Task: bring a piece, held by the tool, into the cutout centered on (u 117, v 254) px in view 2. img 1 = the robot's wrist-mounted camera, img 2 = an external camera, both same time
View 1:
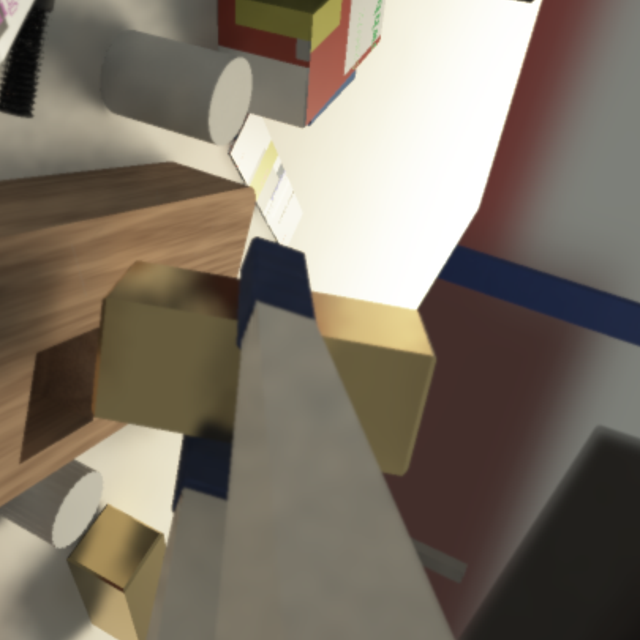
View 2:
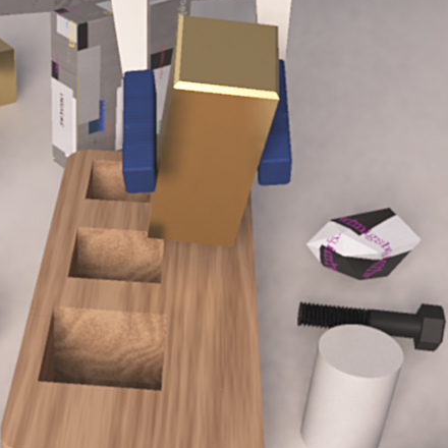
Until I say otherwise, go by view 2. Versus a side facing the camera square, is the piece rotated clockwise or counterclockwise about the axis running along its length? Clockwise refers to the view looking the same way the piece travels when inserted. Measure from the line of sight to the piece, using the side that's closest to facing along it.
counterclockwise

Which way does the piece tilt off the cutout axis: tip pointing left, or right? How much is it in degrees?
left, 4 deg

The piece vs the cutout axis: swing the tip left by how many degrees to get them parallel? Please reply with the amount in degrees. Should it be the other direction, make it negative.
-4

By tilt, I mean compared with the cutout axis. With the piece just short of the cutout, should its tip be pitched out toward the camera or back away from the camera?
Out toward the camera

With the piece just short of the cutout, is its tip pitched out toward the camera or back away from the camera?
Back away from the camera

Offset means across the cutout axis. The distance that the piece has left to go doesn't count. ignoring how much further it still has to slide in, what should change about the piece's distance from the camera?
make it closer

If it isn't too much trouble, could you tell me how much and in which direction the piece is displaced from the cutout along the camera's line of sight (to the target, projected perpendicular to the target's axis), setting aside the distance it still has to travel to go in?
6 mm away from the camera
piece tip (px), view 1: [112, 334]
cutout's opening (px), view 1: [67, 390]
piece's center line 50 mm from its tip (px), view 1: [359, 379]
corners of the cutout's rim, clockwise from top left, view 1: [36, 352], [111, 321], [93, 420], [18, 464]
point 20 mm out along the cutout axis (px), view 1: [141, 425]
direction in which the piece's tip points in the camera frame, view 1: [-0.98, -0.17, 0.08]
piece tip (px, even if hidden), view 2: [191, 210]
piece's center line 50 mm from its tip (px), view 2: [220, 85]
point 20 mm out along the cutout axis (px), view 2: [119, 196]
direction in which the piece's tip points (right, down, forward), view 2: [-0.05, 0.50, 0.86]
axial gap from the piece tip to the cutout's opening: 13 mm
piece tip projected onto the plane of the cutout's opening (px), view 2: [187, 246]
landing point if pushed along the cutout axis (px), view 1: [62, 312]

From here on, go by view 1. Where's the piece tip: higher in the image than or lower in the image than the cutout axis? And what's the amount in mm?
higher, 15 mm

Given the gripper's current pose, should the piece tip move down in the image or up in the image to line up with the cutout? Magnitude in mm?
down, 15 mm
